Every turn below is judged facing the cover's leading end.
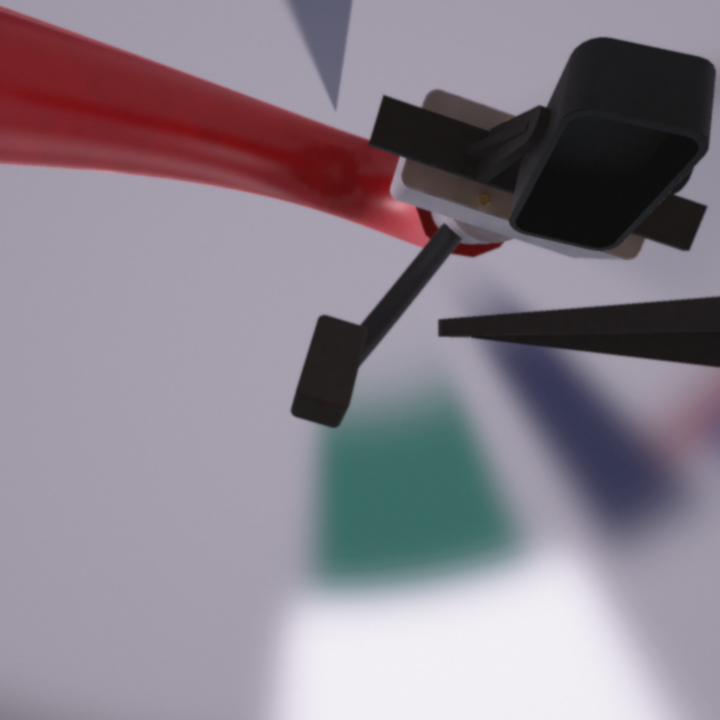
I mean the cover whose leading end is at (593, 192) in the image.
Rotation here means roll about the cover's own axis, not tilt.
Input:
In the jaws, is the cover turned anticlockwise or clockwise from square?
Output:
Anticlockwise
